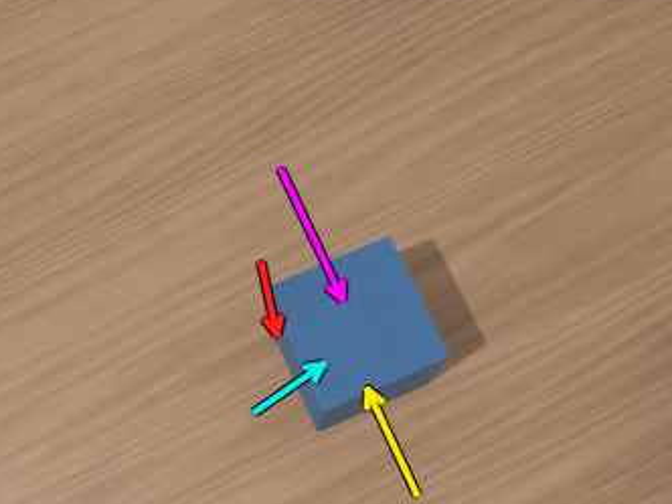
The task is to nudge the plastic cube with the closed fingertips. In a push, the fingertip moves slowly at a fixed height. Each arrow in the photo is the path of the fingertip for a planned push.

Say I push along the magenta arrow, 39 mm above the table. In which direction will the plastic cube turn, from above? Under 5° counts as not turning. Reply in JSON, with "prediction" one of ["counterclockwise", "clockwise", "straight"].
{"prediction": "straight"}
